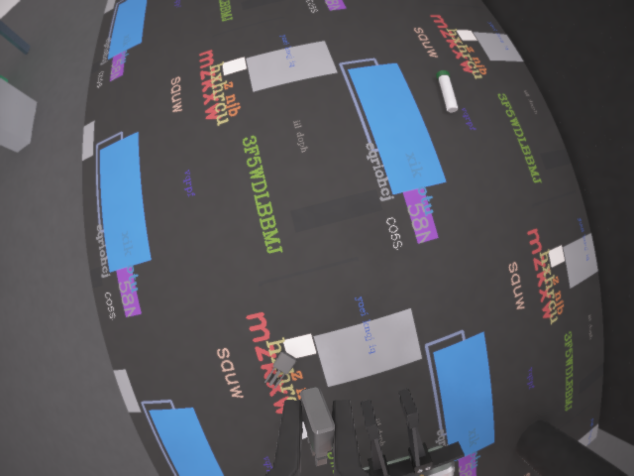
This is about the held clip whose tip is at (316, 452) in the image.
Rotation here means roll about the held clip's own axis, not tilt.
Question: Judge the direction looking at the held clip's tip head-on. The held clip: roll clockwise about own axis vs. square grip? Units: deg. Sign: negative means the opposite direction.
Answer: 16.7

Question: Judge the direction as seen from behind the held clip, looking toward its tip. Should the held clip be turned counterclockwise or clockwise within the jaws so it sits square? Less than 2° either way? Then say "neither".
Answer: clockwise
